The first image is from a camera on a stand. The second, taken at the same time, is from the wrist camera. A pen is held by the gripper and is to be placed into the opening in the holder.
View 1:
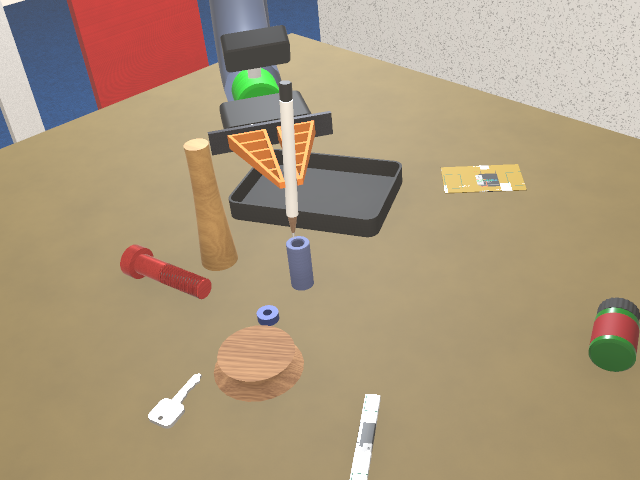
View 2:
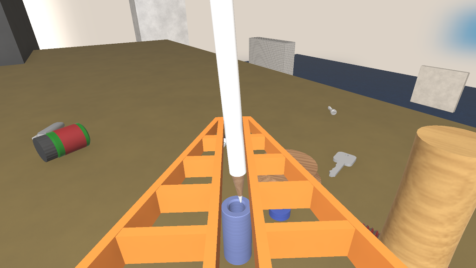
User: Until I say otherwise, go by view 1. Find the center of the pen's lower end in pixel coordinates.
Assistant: (293, 237)
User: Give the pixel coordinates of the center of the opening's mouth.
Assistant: (297, 242)
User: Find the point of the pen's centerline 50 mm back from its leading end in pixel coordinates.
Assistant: (290, 188)
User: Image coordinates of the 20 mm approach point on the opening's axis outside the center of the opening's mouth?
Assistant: (295, 224)
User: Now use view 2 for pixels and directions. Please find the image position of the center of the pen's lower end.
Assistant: (240, 202)
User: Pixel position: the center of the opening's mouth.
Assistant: (236, 205)
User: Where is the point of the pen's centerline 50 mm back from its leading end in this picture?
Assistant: (234, 135)
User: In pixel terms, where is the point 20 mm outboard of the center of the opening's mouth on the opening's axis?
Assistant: (236, 181)
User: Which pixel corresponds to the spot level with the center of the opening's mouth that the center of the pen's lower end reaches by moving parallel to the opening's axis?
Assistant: (240, 207)
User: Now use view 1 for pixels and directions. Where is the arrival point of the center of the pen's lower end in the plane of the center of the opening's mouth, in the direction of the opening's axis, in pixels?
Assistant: (294, 242)
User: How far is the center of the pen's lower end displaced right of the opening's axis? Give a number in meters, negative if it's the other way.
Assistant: -0.0030
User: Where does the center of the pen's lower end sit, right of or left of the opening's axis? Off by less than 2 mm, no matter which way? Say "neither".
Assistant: left
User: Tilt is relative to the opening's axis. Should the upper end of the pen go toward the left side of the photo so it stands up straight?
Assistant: Yes
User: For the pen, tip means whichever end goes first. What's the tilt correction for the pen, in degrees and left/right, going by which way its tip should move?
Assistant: 3° right
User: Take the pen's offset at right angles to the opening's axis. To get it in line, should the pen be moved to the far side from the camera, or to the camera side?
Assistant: To the camera side, 1.7 mm.
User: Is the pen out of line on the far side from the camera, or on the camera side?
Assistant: On the far side from the camera, 1.7 mm.
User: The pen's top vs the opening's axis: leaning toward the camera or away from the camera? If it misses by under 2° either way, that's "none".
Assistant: none
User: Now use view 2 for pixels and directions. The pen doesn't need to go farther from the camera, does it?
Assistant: Yes, it does.
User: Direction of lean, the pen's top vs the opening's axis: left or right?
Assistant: left
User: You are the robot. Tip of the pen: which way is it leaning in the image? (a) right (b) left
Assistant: a
